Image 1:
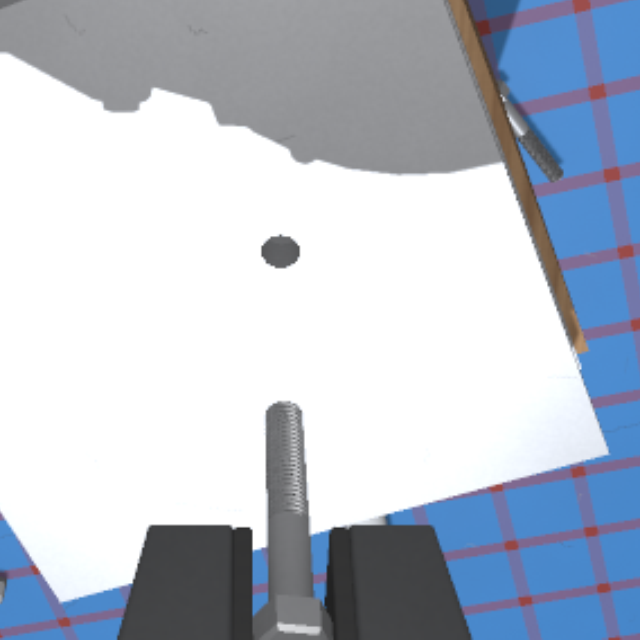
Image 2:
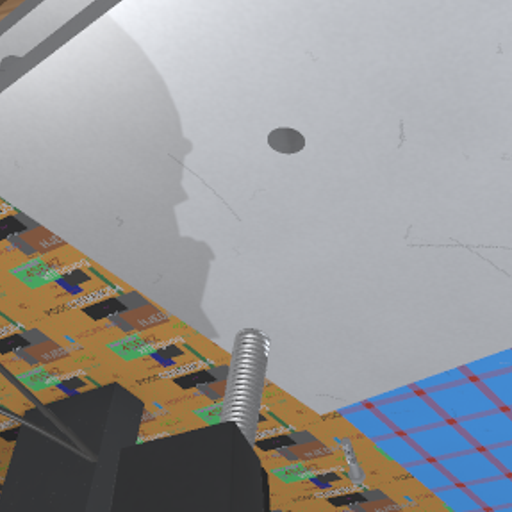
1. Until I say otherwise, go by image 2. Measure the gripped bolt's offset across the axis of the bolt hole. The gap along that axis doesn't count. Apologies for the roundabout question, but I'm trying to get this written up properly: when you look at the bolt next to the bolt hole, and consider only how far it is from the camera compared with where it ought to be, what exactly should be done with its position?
Move it farther from the camera
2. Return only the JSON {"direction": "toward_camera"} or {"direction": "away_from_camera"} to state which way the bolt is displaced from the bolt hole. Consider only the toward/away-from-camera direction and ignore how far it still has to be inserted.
{"direction": "toward_camera"}
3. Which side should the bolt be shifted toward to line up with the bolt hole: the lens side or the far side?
the far side
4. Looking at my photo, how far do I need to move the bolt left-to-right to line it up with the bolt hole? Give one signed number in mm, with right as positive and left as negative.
+0.7 mm
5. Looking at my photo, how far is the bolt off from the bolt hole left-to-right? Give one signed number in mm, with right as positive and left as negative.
-0.7 mm
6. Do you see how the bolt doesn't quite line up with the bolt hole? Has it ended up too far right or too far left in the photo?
It's ended up too far left.
